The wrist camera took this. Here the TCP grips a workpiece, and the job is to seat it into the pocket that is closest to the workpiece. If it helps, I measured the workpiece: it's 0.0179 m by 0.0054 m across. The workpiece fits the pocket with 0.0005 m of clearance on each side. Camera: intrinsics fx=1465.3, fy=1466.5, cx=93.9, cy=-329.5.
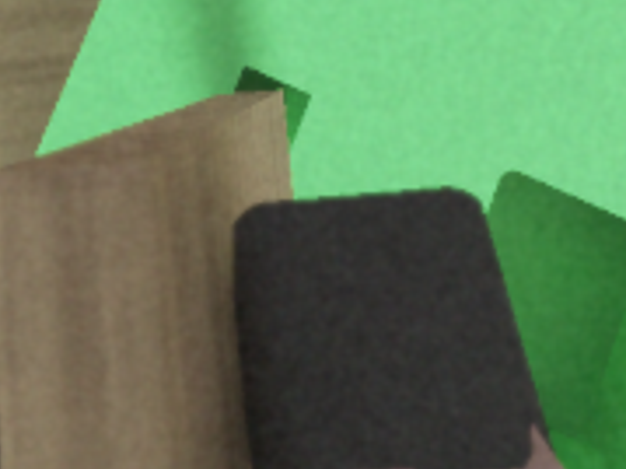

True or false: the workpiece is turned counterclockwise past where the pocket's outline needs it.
True
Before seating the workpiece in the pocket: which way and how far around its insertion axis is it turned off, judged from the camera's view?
counterclockwise 28°
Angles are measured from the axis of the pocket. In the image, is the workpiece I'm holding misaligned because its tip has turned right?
Yes
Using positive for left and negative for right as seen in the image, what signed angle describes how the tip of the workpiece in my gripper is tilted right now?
-9°
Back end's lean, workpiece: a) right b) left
b
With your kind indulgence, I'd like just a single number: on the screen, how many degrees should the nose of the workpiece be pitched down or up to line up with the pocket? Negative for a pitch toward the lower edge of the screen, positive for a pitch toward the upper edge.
+2°
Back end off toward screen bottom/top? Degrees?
Toward screen top, 2°
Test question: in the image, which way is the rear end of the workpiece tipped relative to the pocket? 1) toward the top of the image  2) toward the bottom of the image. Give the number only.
1
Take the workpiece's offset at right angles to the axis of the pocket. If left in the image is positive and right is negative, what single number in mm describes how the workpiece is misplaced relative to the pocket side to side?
-1 mm
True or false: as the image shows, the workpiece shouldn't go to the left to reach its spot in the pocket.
False
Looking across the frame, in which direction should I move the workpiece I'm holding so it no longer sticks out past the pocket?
To the left.
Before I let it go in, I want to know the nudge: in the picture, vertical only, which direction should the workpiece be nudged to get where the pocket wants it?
Up
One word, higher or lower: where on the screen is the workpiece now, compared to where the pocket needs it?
lower
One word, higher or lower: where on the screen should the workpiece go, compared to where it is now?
higher
